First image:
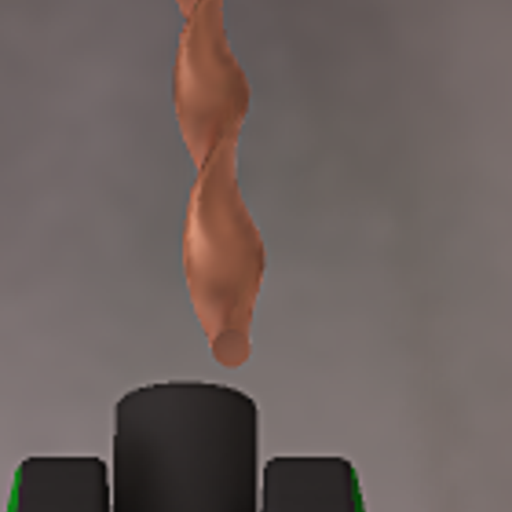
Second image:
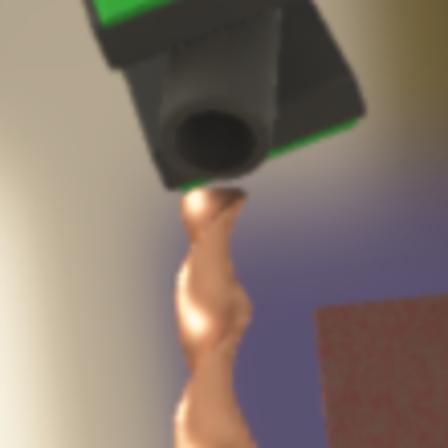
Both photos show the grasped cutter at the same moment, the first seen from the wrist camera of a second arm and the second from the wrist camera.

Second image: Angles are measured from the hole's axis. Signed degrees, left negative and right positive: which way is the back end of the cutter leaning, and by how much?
+3.5°

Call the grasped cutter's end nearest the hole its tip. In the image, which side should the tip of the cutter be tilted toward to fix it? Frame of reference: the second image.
Right

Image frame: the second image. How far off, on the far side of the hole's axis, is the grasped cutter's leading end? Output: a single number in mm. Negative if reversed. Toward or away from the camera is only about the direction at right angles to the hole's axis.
4.1

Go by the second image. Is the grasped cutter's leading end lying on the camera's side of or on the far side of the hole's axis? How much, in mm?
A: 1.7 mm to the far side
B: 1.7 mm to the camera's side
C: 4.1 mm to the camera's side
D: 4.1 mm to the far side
D

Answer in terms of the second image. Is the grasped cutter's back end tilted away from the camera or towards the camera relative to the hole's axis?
towards

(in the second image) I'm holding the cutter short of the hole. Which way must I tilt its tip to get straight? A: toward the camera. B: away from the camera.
A

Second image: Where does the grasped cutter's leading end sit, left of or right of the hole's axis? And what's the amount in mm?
0.6 mm right
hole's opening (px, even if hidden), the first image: (185, 405)
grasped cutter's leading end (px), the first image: (231, 349)
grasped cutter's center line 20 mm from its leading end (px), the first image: (217, 163)
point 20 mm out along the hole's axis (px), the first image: (185, 204)
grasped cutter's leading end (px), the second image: (214, 199)
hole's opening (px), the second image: (214, 142)
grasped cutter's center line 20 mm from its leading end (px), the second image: (214, 324)
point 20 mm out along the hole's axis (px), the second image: (201, 271)
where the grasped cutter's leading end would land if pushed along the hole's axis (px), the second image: (216, 170)
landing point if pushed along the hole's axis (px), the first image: (231, 401)

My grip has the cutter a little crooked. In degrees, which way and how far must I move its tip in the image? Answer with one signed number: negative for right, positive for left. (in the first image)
3.0°

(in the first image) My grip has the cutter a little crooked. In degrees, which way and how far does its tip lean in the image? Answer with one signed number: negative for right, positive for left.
-3.0°

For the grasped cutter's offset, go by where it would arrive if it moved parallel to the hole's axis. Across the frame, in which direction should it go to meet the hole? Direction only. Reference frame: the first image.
left

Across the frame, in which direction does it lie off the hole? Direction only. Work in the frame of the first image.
right
